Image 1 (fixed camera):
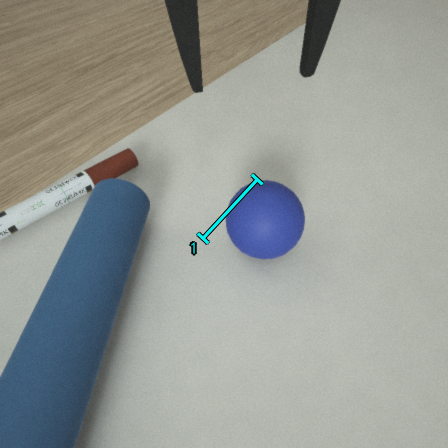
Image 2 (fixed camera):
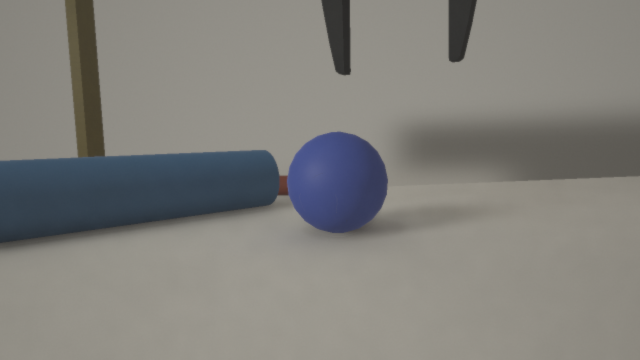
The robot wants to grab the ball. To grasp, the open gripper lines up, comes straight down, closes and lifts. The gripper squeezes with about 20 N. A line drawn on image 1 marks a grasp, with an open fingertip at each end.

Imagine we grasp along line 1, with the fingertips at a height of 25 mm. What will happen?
A finger catches its edge, and pushes it aside.
